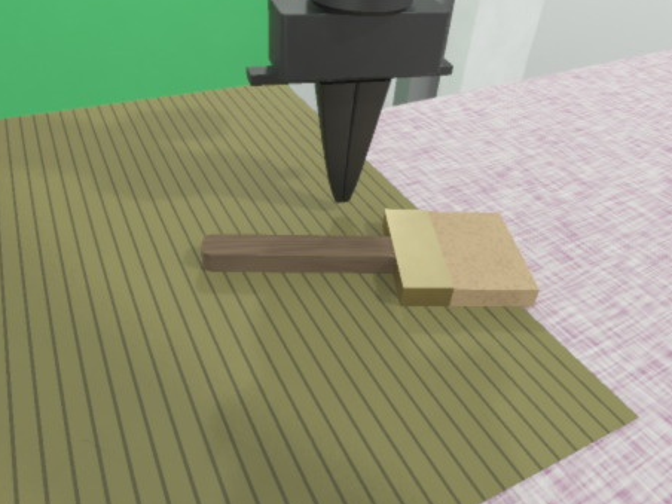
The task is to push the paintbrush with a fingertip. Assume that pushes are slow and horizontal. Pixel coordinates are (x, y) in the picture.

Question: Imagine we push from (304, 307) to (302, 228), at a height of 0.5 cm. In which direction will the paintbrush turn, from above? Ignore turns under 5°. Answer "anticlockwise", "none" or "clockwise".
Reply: clockwise
